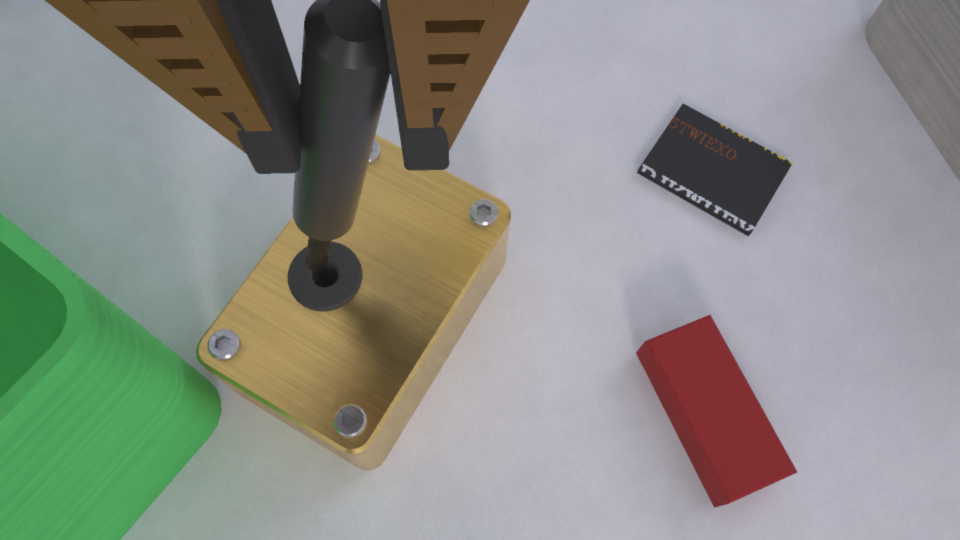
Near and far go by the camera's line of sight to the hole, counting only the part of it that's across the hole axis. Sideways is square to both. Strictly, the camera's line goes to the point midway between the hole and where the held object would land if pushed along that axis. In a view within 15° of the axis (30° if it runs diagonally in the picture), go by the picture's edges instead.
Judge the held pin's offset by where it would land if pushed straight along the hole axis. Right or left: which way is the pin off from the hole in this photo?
It's off to the left.

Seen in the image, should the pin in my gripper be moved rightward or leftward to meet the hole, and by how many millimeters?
Rightward, 2 mm

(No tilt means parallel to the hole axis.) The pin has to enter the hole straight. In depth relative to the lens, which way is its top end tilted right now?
Toward the lens

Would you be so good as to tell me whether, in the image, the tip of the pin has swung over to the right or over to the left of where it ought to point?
It has swung 11° over to the left.

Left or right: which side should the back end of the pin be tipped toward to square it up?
Left
